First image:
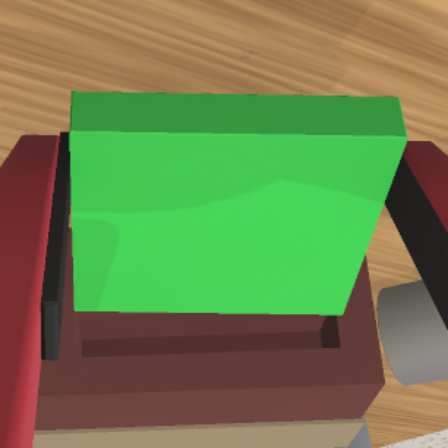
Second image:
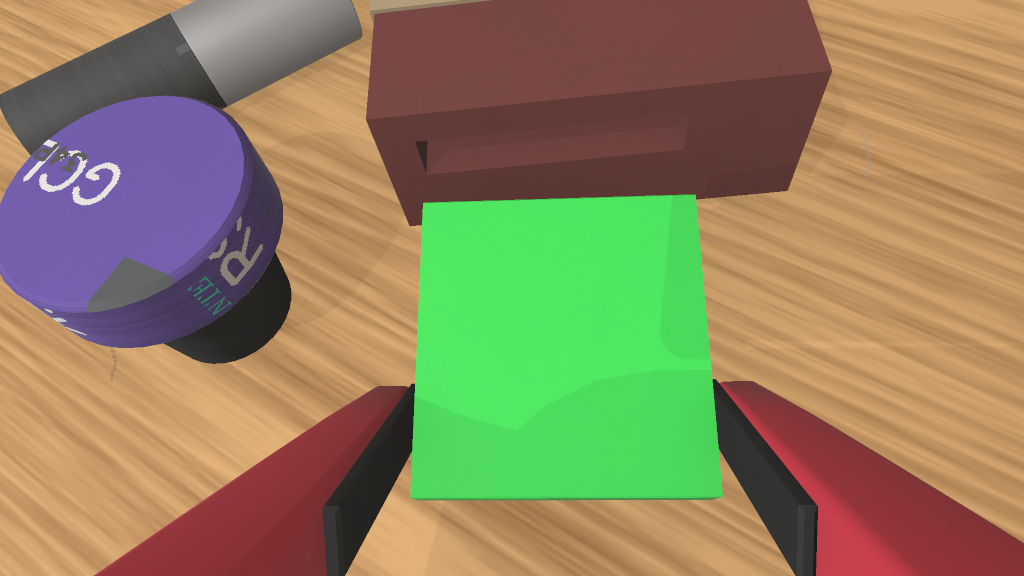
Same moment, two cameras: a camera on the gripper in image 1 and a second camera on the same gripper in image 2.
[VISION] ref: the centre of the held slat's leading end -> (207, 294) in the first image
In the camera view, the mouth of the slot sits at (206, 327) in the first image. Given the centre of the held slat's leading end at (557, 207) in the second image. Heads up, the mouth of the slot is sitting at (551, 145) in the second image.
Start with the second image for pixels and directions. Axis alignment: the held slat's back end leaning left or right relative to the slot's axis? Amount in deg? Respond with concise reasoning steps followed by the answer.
Leading end at (557, 207)
30 mm back along its center line: (562, 410)
If it were straight, that would be at (574, 399)
The difference has a component of 12.9 px left
At about 7.65 px/mm, that's 12.9 / 7.65 = 1.7 mm
Its back end leans asin(1.7 / 30) = 3° that way, so its leading end points right
So: left, 3°

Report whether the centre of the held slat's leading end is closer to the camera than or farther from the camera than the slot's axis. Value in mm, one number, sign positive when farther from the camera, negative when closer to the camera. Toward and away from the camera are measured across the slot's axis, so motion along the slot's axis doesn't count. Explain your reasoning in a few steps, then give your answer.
The second image: leading end at (557, 207), slot at (551, 145)
The first image: leading end at (207, 294), slot at (206, 327)
Let g be the gap along the axis, d the offset away from the second image's camera, and s the offset to the right in the second image
s ≈ 0.1 mm
In the second image it looks 9.0 mm out along the axis: 0.76 g + 0.65 d = 9.0
In the first image it looks 4.8 mm out along the axis: 0.31 g + 0.93 d - 0.18 s = 4.8
Solving: g = 10.4 mm, d = 1.7 mm
So: 1.7

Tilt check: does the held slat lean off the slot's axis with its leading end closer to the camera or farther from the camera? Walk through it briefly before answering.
If it were straight, the held slat would be seen about 54° from end-on
It's seen about 65° from end-on
Its back end leans 65 - 54 = 11° farther from the camera, so its leading end points closer to the camera
So: closer

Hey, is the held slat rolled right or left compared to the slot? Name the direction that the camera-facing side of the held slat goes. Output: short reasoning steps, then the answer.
Across its leading end, its midline runs from (427, 211) to (691, 203)
Matched to the slot, that would run from (427, 213) to (692, 201)
So it's rolled about 2° right
So: right
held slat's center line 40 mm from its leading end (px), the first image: (235, 121)
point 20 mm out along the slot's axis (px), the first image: (211, 282)
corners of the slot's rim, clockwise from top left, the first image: (75, 308), (334, 297), (340, 347), (75, 357)
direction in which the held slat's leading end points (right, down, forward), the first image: [-0.02, 0.63, 0.78]
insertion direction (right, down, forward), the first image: [0.04, 0.48, 0.88]
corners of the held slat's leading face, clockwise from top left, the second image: (423, 201), (695, 193), (688, 212), (430, 220)
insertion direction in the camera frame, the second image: [-0.04, -0.87, 0.49]
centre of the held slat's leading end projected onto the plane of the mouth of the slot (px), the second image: (553, 152)
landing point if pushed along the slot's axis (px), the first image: (204, 317)
